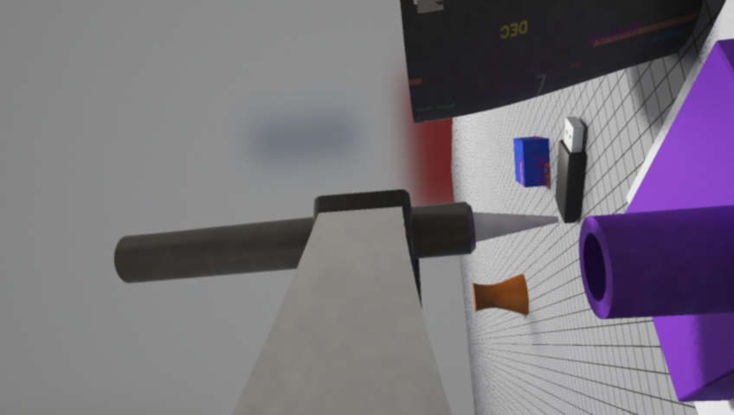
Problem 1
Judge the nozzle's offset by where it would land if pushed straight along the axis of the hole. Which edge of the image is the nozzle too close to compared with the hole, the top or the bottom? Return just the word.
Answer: top
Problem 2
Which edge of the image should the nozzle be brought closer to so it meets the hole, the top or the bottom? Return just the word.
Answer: bottom
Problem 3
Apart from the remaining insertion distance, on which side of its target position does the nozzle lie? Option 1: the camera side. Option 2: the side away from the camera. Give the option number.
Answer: 2
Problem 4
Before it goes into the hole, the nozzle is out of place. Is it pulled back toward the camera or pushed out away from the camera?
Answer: Pushed out
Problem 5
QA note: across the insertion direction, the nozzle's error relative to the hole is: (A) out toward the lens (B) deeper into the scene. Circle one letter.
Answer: B
